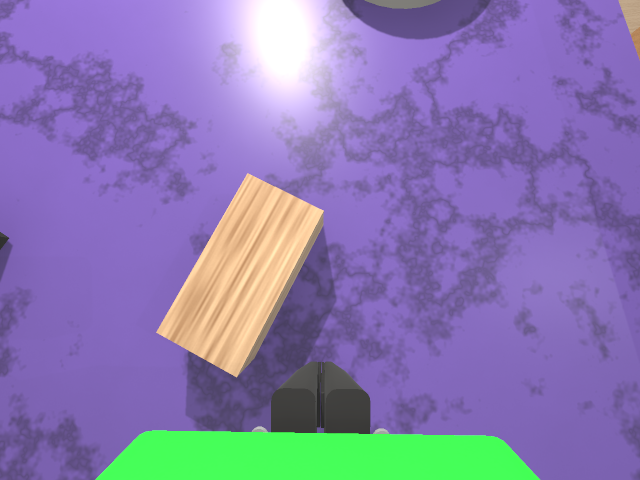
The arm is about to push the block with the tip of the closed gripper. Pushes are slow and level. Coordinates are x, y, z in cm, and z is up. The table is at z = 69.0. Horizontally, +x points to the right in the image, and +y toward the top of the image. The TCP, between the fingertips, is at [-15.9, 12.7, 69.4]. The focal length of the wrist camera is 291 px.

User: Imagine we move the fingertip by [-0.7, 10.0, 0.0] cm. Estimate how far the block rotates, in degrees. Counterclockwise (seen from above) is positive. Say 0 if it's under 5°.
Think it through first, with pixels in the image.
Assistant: The push goes from [321, 375] to [308, 184].
In the image, it goes mostly up.
The center of mass is at [251, 271]. Projected to the push's height, it's at [256, 272].
The push's line passes right of the center of mass.
Pushing up, right of the center of mass, turns it counterclockwise.
Answer: 21
